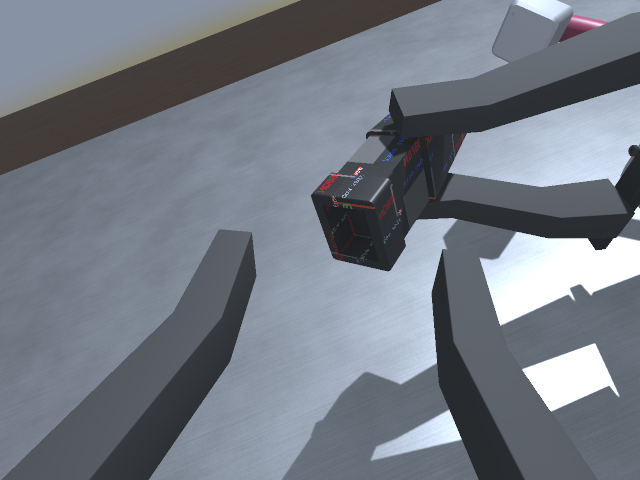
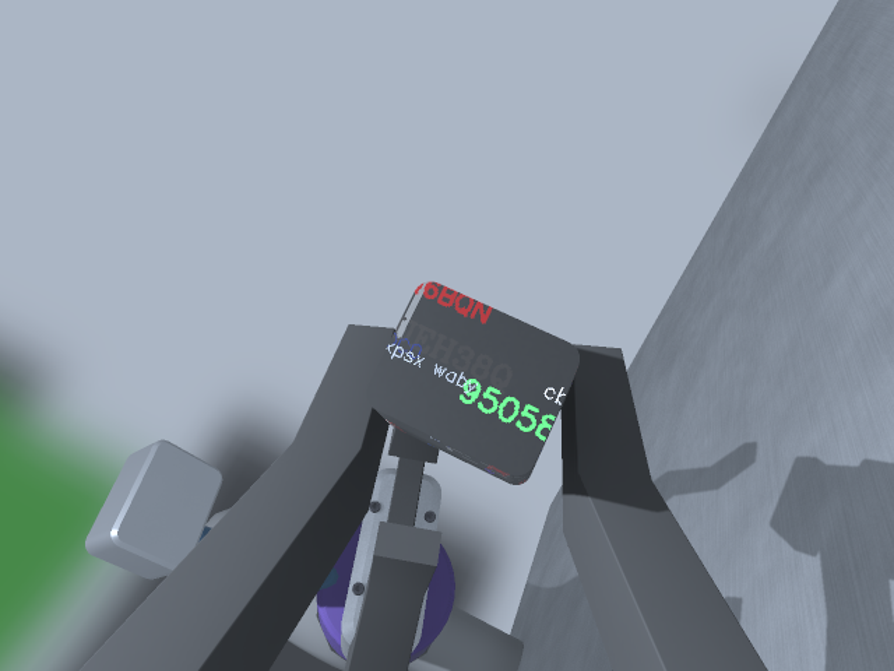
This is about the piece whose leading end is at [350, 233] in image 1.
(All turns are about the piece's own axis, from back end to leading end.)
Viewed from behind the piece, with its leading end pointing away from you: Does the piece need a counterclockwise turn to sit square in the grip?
Yes
